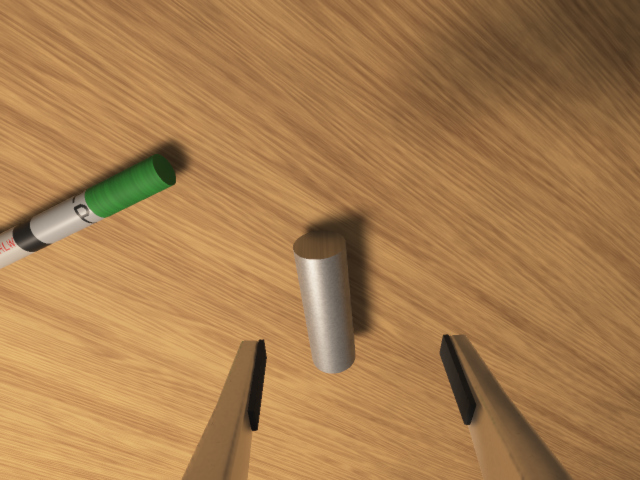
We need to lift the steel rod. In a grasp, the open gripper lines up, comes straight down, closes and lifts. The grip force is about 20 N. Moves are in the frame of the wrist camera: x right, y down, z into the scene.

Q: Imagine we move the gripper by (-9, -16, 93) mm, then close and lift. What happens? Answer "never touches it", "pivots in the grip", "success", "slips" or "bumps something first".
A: success

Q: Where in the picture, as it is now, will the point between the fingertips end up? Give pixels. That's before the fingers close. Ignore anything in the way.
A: (322, 271)

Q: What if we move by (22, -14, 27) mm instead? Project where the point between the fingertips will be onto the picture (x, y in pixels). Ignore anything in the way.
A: (405, 289)

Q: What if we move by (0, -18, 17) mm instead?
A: (349, 282)
